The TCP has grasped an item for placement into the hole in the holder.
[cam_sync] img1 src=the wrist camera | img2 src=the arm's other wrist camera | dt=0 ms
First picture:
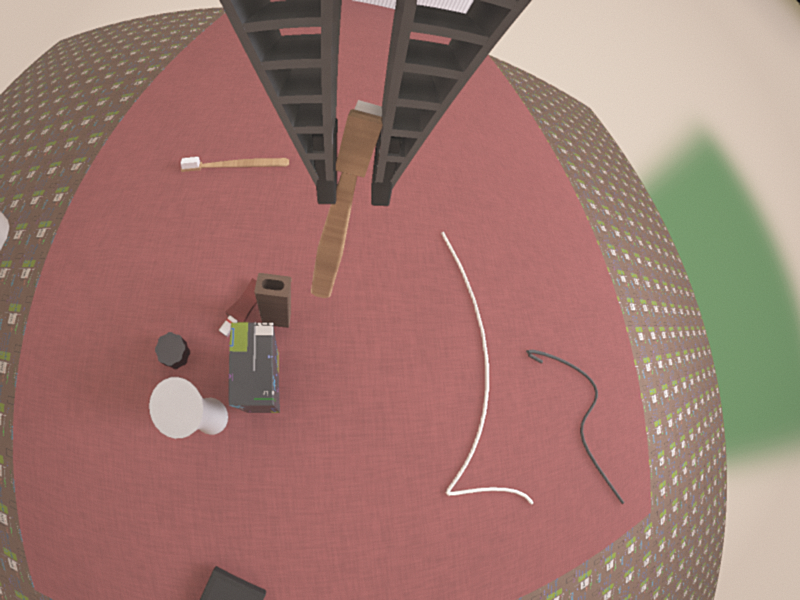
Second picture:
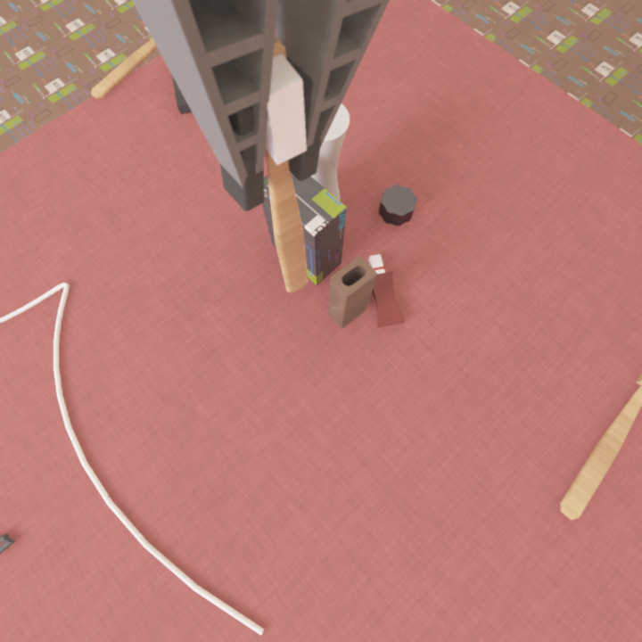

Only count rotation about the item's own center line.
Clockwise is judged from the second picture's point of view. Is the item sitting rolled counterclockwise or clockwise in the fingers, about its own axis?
Clockwise
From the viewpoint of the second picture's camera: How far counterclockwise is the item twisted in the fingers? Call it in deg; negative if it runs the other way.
-9
